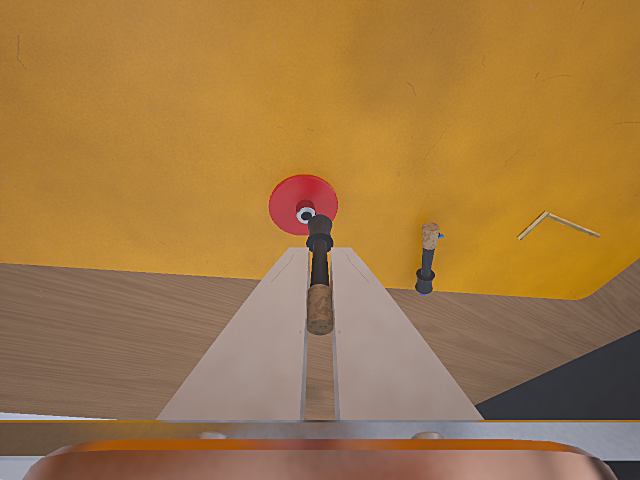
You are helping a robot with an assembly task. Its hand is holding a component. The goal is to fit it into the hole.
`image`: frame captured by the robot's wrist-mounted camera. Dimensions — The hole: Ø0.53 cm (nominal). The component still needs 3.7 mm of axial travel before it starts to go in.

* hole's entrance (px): (306, 216)
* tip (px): (319, 217)
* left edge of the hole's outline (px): (300, 217)
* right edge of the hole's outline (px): (311, 215)
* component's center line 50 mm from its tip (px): (319, 304)
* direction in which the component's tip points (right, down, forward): [0.00, -0.62, 0.79]
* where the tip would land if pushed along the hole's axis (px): (319, 212)

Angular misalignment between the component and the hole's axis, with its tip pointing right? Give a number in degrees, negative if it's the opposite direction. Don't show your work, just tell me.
+6.4

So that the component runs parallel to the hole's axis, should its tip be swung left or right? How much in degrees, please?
left, 6.4 degrees

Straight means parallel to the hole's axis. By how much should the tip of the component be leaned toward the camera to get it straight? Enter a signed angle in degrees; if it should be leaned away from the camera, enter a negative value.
1.8°

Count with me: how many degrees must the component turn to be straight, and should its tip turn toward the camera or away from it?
1.8 degrees, toward the camera.
